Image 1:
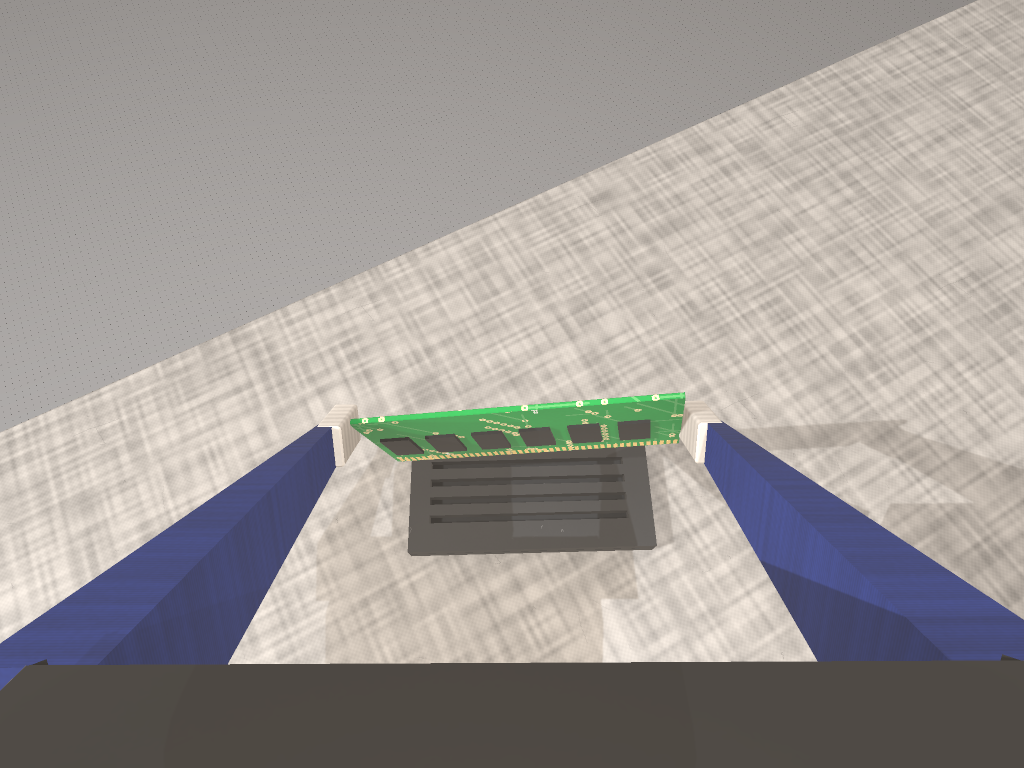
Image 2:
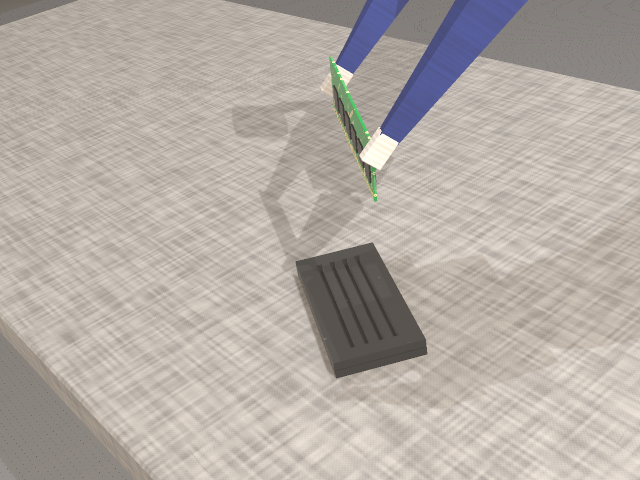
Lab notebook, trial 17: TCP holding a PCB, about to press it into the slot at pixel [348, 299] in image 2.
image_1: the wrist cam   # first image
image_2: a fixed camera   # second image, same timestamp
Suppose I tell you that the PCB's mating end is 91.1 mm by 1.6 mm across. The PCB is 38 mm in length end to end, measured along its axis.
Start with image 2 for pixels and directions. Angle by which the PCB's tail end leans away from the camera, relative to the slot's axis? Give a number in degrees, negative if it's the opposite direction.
-10
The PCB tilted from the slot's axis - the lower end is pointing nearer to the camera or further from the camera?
Further
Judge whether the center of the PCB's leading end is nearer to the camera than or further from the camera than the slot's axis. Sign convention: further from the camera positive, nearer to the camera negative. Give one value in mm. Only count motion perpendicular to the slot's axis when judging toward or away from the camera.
3.1
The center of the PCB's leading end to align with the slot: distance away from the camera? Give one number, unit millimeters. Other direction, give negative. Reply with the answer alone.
-3.1
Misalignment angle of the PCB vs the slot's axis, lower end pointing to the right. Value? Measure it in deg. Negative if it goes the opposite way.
-2
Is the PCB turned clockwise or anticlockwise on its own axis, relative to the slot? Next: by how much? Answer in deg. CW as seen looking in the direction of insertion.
Clockwise, 1°
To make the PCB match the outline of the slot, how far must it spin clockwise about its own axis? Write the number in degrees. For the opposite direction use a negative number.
-1
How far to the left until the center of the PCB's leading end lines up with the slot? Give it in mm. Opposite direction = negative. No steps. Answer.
16.9
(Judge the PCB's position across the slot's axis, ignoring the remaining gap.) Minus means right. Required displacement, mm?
16.9 mm
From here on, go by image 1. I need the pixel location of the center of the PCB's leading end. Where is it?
[532, 450]
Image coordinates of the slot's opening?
[527, 480]
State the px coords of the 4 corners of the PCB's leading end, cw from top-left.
[405, 456], [670, 438], [671, 443], [404, 461]
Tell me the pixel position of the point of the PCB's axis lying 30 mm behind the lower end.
[514, 419]
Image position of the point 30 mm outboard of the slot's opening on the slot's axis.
[528, 462]
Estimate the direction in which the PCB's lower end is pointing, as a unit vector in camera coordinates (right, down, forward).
[0.20, 0.39, 0.90]
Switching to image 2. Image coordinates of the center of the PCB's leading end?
[354, 153]
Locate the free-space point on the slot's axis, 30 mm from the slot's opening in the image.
[341, 260]
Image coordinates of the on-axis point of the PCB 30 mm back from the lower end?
[350, 109]
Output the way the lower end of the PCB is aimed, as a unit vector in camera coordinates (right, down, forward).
[0.10, 0.74, 0.67]
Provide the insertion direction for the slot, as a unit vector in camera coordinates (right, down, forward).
[0.15, 0.84, 0.52]
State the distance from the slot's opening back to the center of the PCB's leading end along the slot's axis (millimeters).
98.1 mm
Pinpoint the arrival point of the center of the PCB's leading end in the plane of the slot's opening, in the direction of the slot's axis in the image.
[374, 292]
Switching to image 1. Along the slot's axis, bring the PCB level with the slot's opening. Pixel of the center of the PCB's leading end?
[529, 516]
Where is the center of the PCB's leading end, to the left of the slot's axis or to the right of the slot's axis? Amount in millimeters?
Right, 0.6 mm
